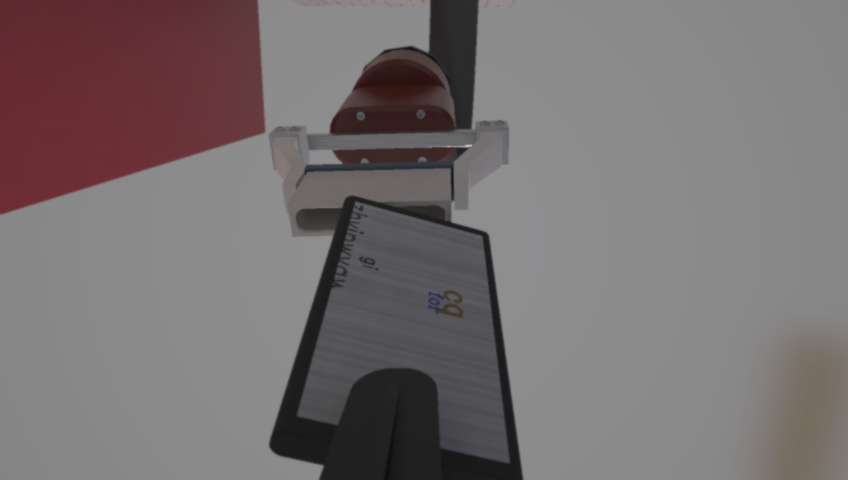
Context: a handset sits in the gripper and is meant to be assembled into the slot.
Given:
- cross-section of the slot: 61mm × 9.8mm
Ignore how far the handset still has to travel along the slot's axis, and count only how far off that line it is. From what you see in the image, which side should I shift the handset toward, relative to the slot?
The left
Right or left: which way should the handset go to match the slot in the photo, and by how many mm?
Left, 19 mm
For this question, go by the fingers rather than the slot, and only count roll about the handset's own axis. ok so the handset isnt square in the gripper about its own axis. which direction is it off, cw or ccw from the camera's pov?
cw
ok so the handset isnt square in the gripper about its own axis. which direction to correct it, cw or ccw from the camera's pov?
ccw
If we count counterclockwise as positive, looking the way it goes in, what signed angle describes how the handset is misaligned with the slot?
-19°
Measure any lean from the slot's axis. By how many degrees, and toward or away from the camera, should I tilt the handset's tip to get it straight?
5 degrees, away from the camera.
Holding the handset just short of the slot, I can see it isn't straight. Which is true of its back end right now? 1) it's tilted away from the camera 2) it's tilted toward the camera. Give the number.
1
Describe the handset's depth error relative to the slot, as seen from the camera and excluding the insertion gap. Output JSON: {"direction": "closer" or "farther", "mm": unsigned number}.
{"direction": "closer", "mm": 4}
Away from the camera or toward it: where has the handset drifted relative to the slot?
Toward it
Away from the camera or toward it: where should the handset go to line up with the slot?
Away from it
